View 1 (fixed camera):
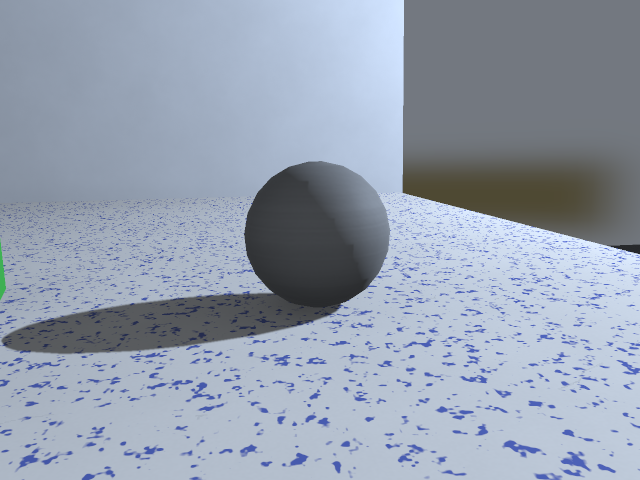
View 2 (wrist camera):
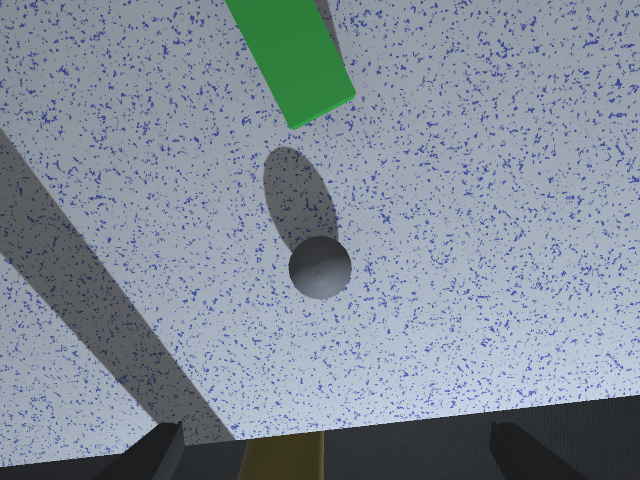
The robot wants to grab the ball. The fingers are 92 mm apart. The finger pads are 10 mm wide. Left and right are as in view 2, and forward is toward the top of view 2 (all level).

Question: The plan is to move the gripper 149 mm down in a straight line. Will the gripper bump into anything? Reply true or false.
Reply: false
